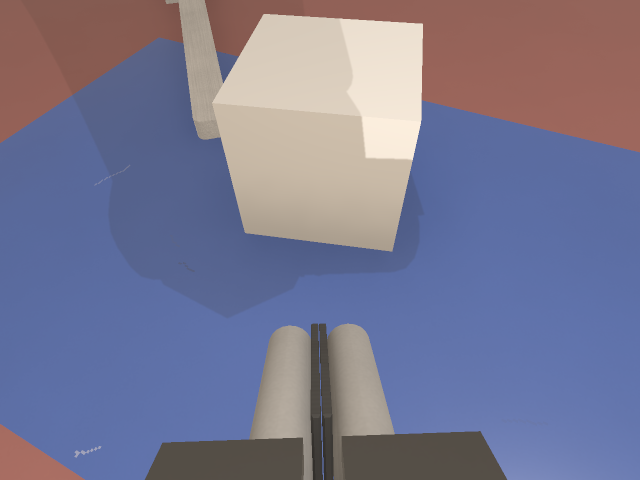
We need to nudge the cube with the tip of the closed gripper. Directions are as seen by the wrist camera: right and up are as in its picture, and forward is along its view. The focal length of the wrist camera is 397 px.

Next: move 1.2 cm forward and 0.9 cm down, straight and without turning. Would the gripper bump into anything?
No.
